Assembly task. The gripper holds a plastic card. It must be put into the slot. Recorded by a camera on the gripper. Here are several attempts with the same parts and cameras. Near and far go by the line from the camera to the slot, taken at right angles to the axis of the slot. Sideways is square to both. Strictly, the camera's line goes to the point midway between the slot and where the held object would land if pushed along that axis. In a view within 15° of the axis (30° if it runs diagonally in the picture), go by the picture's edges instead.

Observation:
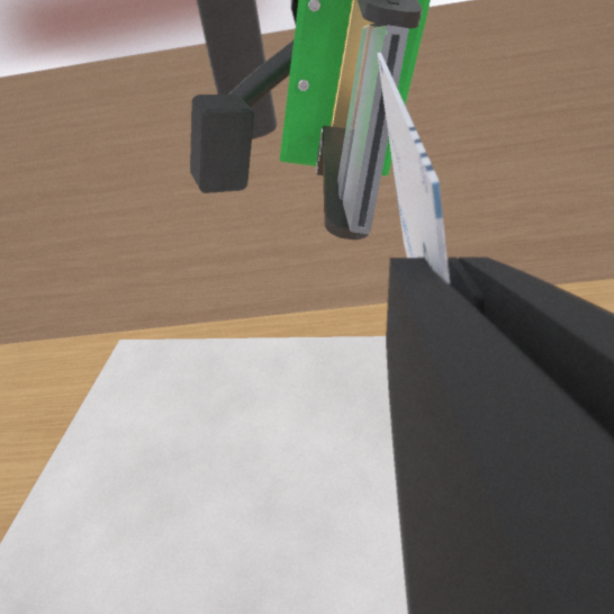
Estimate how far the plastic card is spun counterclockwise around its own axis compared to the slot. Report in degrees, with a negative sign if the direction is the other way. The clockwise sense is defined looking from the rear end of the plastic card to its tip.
+19.7

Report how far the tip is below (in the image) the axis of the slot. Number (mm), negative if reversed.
+3.1

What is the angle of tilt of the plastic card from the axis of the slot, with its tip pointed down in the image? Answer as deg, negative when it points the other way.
-9.2

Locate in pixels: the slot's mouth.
[377, 136]

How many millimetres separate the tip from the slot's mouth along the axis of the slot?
Can't tell exactly from nearly end-on: probably 0 to 19 mm. A side view would help.

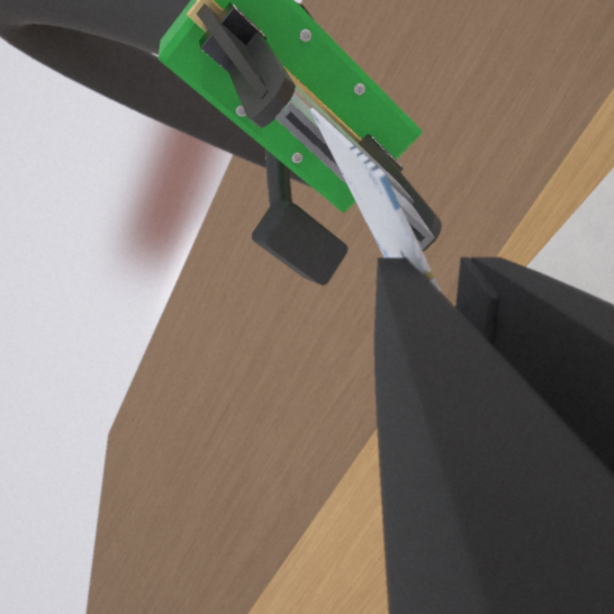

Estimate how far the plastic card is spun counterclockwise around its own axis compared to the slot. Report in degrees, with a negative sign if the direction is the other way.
-19.8

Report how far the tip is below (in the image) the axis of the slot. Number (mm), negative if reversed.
+2.4

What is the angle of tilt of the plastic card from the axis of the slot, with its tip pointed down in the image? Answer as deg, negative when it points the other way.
+0.4

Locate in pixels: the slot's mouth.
[357, 180]

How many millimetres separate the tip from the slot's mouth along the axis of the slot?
Can't tell exactly from nearly end-on: probably 0 to 14 mm. A side view would help.

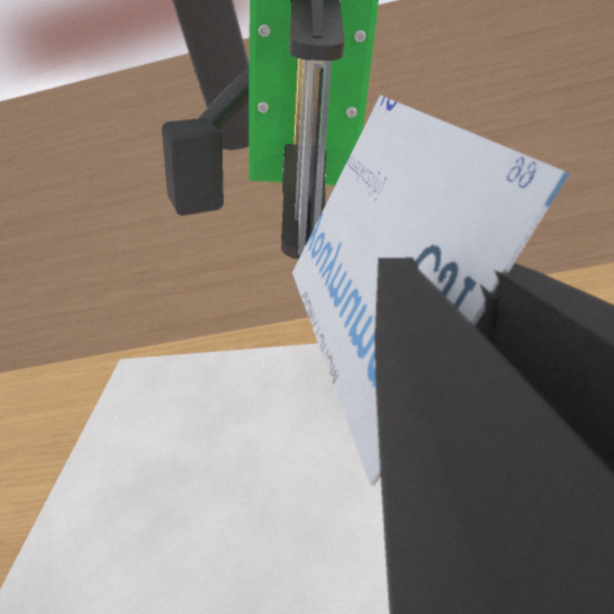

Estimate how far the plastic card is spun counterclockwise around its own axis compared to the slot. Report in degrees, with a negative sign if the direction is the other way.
-22.3

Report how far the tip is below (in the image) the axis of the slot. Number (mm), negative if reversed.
+2.9

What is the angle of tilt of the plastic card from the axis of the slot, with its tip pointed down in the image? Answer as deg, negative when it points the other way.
-1.6

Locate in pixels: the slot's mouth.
[313, 164]

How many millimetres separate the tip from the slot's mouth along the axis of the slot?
Can't tell exactly from nearly end-on: probably 4 to 24 mm. A side view would help.

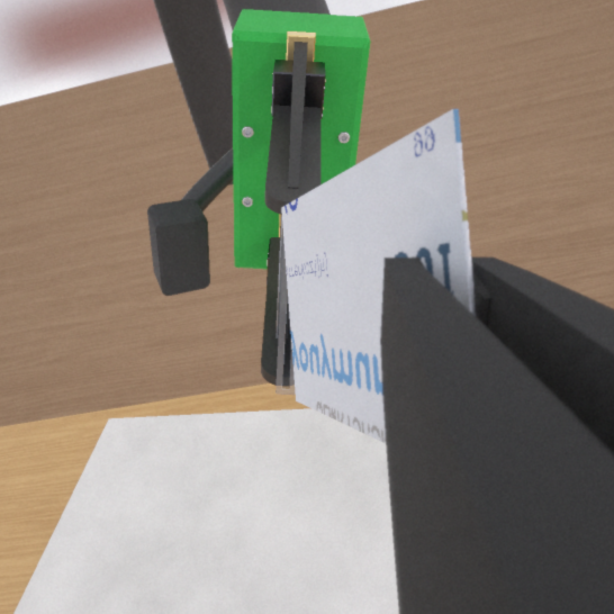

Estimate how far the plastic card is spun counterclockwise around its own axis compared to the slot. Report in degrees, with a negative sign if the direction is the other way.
+3.8

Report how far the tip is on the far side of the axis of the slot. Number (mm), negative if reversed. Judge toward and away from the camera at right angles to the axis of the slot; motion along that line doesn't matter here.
-7.2

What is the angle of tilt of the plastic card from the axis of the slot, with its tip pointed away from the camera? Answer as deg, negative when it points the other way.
+25.7

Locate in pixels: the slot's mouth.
[290, 310]

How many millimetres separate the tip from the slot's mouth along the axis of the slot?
10.9 mm

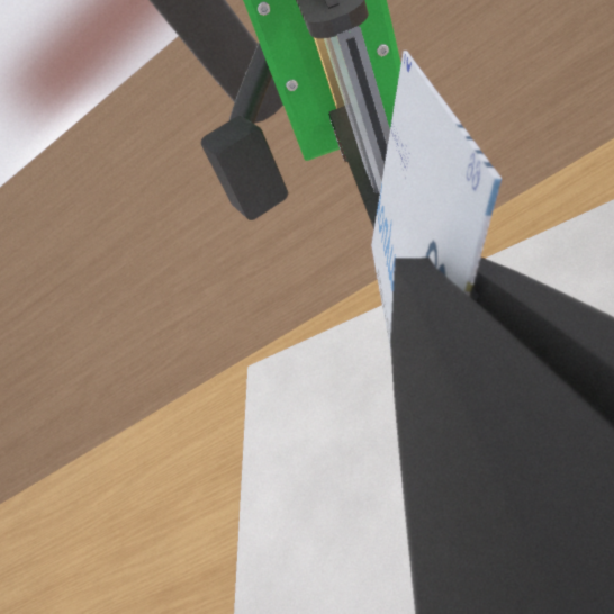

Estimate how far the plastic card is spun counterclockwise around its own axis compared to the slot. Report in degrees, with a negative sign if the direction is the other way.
-24.6

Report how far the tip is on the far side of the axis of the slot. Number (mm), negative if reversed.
+3.0

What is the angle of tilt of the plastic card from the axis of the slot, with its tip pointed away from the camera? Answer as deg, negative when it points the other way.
-0.9

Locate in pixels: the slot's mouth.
[380, 139]

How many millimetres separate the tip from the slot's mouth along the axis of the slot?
6.7 mm
